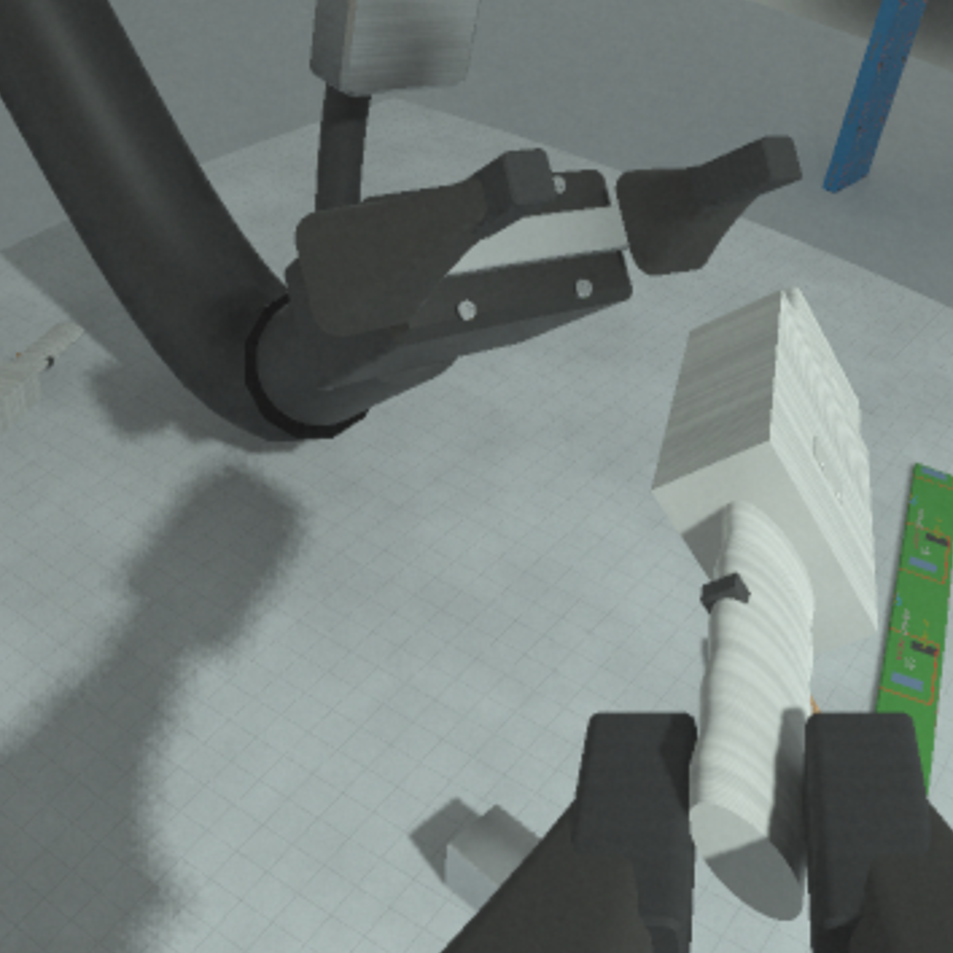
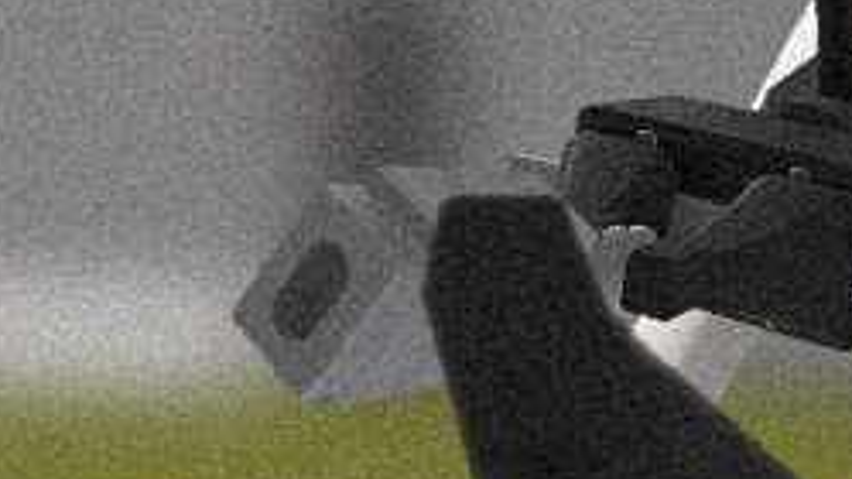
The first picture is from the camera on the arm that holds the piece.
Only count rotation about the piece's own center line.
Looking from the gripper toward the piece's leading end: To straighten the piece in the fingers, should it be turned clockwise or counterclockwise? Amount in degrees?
Clockwise, 27°
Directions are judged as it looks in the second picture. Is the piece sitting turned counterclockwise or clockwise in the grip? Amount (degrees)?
Clockwise, 27°
